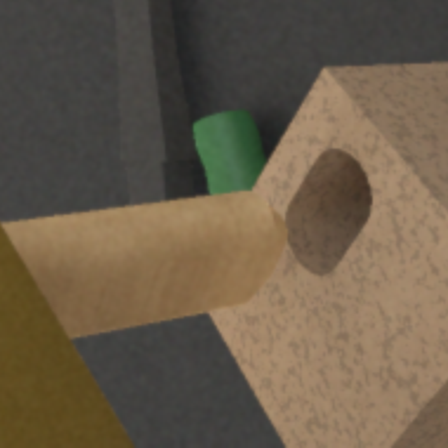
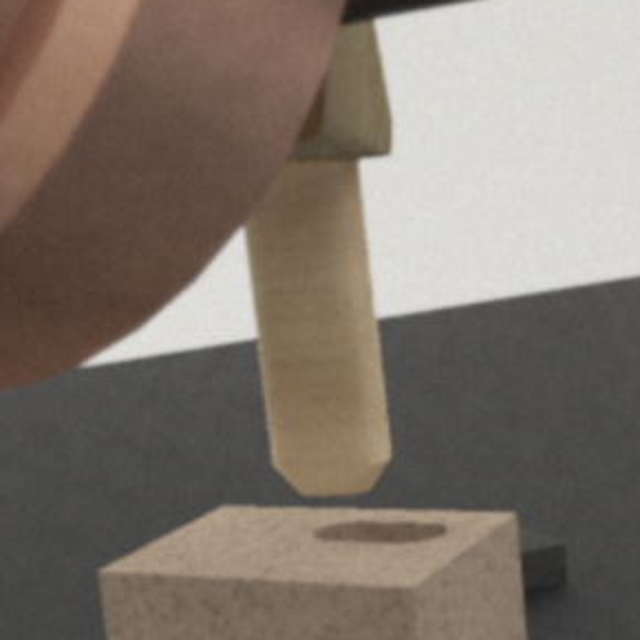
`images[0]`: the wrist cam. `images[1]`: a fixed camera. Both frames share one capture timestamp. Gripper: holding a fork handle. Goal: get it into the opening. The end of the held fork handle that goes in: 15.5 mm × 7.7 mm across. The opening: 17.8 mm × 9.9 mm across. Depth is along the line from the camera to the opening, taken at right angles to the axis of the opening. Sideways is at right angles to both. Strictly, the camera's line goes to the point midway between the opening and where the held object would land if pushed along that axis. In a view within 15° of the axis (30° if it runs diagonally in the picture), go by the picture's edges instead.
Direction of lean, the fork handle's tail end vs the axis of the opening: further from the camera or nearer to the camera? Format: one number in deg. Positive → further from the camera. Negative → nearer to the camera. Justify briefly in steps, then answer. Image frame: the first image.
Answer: If it were straight, the fork handle would be seen about 51° from end-on
It's seen about 50° from end-on
Its tail end leans 51 - 50 = 1° nearer to the camera, so its leading end points further from the camera
So: -1
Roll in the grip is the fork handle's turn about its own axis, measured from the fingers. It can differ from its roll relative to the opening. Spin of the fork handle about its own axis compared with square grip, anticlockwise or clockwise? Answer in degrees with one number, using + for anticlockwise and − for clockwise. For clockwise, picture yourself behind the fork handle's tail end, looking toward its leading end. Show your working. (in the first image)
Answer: Across its leading end, its midline runs from (256, 230) to (279, 257)
Square in the fingers, that would run from (257, 228) to (278, 259)
So it's rolled about 8° anticlockwise
So: 8
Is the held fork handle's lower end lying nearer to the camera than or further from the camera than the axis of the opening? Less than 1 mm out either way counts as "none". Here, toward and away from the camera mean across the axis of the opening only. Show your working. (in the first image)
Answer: The first image: leading end at (268, 243), opening at (326, 212)
The second image: leading end at (334, 489), opening at (379, 532)
Let g be the gap along the axis, d the offset away from the first image's camera, and s the offset downward in the first image
s ≈ 2.8 mm
In the first image it looks 7.6 mm out along the axis: 0.74 g + 0.67 d - 0.01 s = 7.6
In the second image it looks 6.0 mm out along the axis: 0.97 g + 0.22 d - 0.13 s = 6.0
Solving: g = 5.3 mm, d = 5.5 mm
So: Further
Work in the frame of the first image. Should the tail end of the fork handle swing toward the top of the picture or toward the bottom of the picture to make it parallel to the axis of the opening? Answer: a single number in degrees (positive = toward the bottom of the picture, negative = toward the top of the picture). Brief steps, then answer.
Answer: Leading end at (268, 243)
30 mm back along its center line: (61, 277)
If it were straight, that would be at (57, 270)
The difference has a component of 7.7 px toward the bottom of the picture
At about 9.52 px/mm, that's 7.7 / 9.52 = 0.8 mm
Its tail end leans asin(0.8 / 30) = 2° that way, so its leading end points toward the top of the picture
So: -2
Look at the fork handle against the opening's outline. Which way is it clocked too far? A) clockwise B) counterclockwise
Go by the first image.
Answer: B
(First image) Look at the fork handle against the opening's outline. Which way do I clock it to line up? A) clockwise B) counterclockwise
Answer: A
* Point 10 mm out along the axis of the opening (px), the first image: (261, 219)
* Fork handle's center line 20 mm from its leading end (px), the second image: (317, 340)
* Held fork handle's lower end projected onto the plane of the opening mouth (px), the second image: (339, 529)
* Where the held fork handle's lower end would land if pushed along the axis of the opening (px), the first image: (301, 239)
